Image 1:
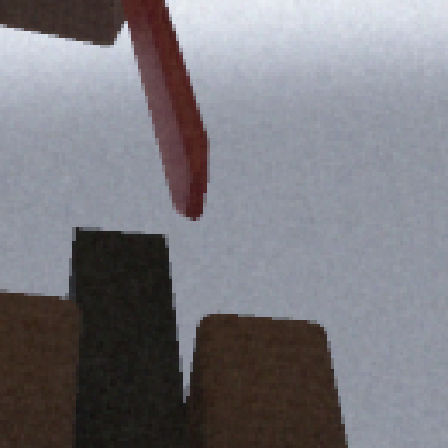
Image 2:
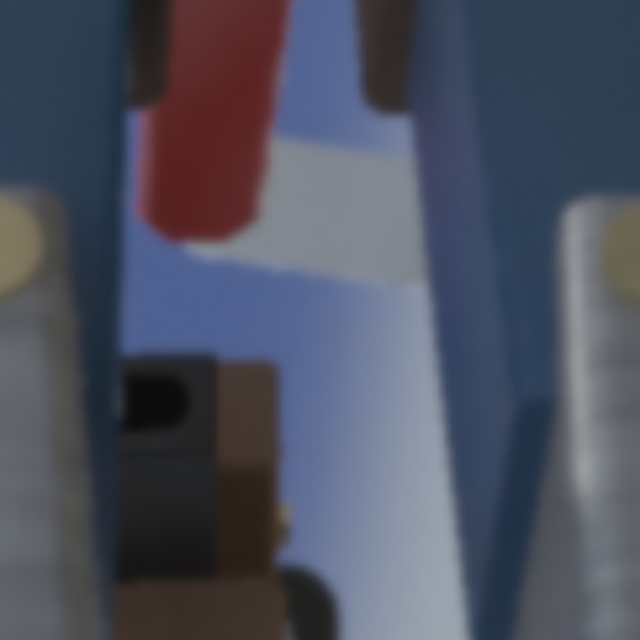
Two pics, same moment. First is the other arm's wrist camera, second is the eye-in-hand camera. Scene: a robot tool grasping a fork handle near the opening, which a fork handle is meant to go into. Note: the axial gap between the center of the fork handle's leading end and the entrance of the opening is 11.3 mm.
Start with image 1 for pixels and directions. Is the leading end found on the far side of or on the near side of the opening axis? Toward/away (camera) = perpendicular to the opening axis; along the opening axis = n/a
Near side
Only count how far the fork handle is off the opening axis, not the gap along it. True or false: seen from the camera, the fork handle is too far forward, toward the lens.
True
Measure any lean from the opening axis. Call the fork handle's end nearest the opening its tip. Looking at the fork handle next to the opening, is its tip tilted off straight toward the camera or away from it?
Its tip is tilted off away from the camera.
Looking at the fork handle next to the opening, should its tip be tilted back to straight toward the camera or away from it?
Its tip should be tilted back toward the camera.
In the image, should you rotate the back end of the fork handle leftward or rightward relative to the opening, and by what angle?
Rightward, 4.0°
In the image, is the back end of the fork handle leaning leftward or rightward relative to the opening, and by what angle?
Leftward, 4.0°
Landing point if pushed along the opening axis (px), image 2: (198,305)
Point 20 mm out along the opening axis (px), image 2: (107,272)
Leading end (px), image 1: (197,195)
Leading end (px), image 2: (196,232)
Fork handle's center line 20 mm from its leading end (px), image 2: (209,106)
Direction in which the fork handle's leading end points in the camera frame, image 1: [0.14, 0.60, -0.78]
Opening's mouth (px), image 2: (116,402)
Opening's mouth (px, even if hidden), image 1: (112,300)
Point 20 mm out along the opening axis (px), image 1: (107,204)
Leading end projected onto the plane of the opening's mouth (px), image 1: (205,249)
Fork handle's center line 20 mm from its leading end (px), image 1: (171,102)
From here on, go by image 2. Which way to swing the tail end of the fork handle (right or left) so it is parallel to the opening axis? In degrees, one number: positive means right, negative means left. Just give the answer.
-2.9
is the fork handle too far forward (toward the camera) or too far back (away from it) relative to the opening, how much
too far back, 8 mm
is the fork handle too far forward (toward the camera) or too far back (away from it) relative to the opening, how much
too far back, 8 mm
